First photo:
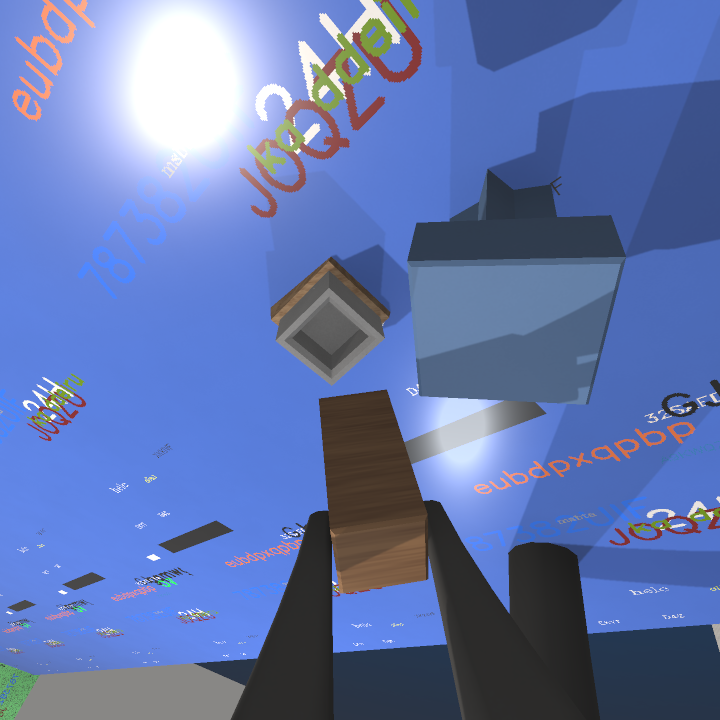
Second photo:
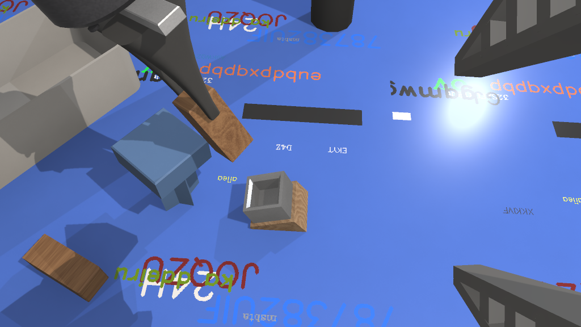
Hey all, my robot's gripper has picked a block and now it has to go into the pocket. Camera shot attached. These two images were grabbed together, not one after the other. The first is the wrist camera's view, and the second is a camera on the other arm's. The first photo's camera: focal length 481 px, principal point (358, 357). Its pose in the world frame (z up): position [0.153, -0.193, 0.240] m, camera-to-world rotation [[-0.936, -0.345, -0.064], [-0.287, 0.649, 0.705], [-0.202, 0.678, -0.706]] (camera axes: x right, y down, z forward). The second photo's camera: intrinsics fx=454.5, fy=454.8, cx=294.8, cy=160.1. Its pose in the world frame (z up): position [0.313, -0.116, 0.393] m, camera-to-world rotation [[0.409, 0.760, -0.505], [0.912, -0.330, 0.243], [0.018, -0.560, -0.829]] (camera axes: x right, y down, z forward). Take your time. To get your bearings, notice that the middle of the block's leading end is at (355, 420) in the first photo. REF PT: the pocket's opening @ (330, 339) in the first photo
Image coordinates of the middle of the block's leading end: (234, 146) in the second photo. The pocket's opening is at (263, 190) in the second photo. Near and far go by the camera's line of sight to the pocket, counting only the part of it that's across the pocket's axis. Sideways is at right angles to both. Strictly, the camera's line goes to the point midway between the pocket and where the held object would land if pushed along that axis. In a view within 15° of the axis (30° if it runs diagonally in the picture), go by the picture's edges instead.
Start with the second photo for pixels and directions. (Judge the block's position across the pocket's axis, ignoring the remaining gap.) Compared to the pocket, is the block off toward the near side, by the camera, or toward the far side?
Toward the far side, 8.0 mm.
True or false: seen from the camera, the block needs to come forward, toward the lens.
True
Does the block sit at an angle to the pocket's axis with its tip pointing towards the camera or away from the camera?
towards
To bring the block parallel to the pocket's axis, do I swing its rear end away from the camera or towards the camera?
towards
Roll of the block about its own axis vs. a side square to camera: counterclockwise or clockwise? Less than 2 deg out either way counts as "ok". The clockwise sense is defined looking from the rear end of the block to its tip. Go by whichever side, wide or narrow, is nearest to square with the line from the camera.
counterclockwise
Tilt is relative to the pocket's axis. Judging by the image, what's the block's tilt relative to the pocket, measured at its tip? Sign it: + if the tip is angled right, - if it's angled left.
2°
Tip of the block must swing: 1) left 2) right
1
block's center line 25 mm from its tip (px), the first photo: (366, 476)
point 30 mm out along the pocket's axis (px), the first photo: (330, 380)
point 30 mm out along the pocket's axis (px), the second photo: (246, 169)
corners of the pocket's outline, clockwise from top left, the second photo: (251, 180), (278, 176), (275, 201), (248, 205)
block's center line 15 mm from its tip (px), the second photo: (223, 132)
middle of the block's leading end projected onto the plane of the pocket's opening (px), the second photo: (262, 181)
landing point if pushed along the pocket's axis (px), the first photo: (349, 349)
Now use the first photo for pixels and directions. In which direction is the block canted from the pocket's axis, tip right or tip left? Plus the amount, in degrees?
4 deg left
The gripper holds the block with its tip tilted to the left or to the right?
The tip is tilted to the left.
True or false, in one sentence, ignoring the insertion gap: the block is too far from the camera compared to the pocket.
True, it is too far from the camera.
